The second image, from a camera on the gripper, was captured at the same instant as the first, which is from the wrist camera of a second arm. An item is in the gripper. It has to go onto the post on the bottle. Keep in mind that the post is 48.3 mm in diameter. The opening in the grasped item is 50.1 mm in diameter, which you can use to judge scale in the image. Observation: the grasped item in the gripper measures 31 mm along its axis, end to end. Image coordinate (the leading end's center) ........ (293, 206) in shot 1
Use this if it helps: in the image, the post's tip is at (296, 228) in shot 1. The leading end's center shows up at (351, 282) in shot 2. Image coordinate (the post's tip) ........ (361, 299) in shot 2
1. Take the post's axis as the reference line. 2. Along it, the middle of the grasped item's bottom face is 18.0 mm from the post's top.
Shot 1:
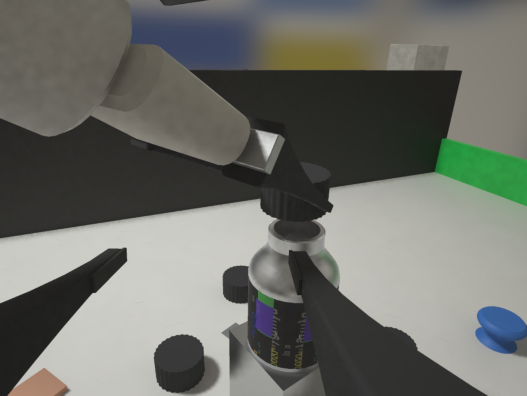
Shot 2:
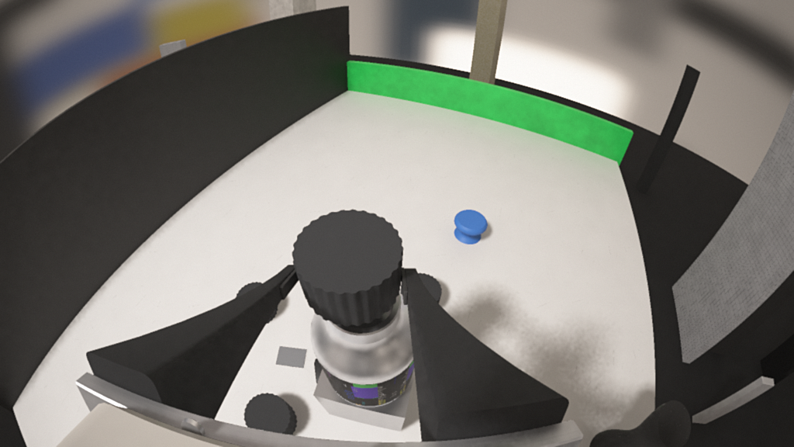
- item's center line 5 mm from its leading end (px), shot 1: (293, 201)
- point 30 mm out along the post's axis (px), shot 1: (299, 195)
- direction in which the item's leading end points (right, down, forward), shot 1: [-0.03, 0.92, 0.39]
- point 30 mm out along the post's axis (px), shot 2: (358, 270)
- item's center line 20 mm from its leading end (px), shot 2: (348, 260)
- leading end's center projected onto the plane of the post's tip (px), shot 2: (354, 299)
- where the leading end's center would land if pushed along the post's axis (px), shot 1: (292, 226)
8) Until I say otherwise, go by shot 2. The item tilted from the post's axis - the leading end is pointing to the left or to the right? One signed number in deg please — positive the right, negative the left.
0
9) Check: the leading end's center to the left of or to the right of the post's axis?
left
